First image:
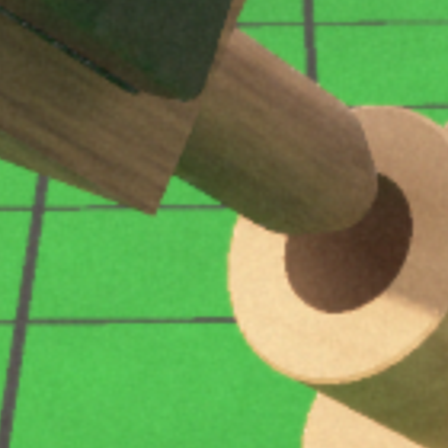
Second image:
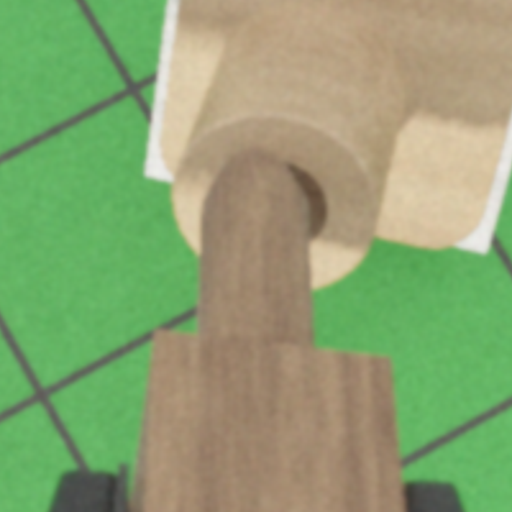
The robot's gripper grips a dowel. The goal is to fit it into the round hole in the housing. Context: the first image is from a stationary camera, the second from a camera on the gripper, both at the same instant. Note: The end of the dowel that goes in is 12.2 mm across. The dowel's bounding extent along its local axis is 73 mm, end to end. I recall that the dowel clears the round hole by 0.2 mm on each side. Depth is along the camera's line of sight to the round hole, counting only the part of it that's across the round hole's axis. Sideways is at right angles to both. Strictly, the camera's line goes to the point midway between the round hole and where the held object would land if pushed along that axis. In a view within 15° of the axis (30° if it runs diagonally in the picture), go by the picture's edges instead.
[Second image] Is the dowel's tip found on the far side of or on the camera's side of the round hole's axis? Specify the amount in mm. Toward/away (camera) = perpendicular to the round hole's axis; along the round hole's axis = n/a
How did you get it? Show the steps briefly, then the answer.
The second image: leading end at (254, 176), round hole at (274, 206)
The first image: leading end at (335, 186), round hole at (347, 241)
Let g be the gap along the axis, d the offset away from the second image's camera, and s the offset to the right in the second image
s ≈ -3.2 mm
In the second image it looks -2.6 mm out along the axis: 0.55 g + 0.84 d + 0.01 s = -2.6
In the first image it looks -3.4 mm across the axis (down is positive): 1.0 d - 0.06 s = -3.4
Solving: g = 0.8 mm, d = -3.6 mm
=> camera's side, 3.6 mm
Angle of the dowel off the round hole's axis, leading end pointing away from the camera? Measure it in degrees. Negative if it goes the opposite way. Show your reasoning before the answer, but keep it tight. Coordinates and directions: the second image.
If it were straight, the dowel would be seen about 33° from end-on
It's seen about 34° from end-on
Its tail end leans 34 - 33 = 1° away from the camera, so its leading end points towards the camera
=> -1
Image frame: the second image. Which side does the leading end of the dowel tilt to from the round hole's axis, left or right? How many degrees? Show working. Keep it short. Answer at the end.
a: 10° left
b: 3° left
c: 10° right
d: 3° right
Leading end at (254, 176)
50 mm back along its center line: (256, 473)
If it were straight, that would be at (164, 449)
The difference has a component of 94.4 px right
At about 10.45 px/mm, that's 94.4 / 10.45 = 9.0 mm
Its tail end leans asin(9.0 / 50) = 10° that way, so its leading end points left
=> a
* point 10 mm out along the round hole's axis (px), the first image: (281, 201)
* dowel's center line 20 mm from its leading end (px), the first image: (232, 119)
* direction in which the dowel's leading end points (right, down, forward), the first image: [0.45, 0.29, 0.84]
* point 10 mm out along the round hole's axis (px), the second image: (259, 254)
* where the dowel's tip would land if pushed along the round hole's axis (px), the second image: (255, 172)
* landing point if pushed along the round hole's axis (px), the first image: (340, 189)
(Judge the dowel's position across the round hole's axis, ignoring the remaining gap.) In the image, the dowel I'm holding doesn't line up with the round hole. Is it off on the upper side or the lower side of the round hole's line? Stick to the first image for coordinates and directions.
upper
